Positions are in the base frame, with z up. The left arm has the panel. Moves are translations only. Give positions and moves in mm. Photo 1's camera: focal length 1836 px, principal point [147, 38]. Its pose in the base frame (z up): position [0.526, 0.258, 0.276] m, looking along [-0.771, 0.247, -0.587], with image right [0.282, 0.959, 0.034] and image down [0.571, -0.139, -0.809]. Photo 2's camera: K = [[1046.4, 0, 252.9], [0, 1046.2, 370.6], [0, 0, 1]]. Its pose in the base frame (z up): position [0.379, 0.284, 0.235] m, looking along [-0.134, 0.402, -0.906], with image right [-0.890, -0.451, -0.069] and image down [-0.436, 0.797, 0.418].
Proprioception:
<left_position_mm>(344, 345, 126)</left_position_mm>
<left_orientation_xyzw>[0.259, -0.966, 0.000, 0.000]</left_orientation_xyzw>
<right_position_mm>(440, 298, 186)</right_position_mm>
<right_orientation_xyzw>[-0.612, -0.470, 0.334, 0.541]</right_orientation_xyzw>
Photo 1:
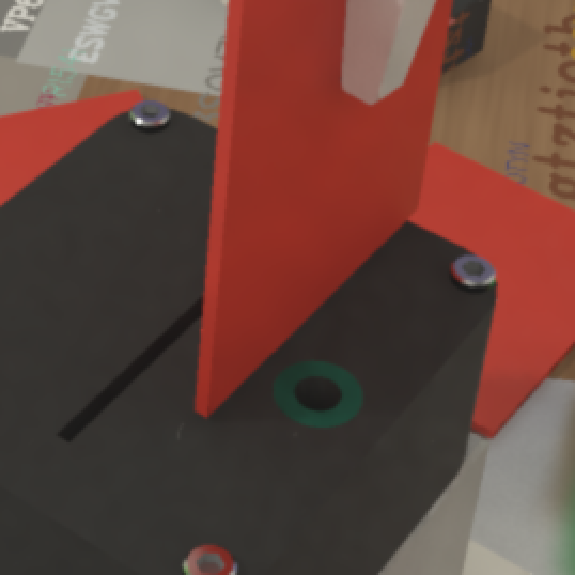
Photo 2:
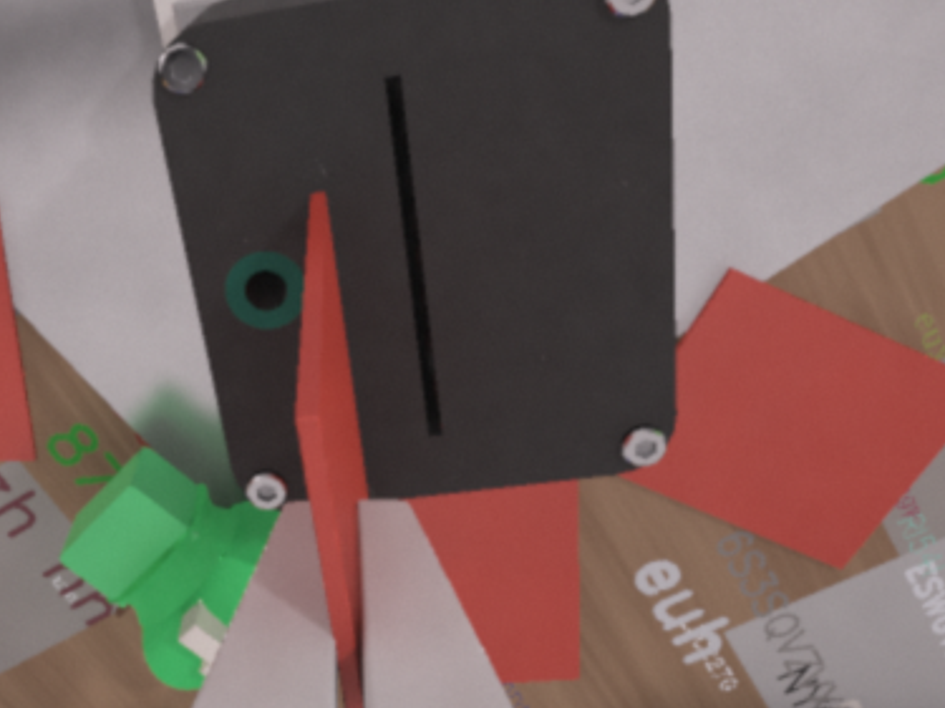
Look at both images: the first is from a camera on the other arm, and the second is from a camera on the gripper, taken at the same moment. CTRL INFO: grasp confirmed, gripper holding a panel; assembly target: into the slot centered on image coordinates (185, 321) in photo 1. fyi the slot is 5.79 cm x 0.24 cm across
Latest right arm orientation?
[-0.612, -0.470, 0.334, 0.541]
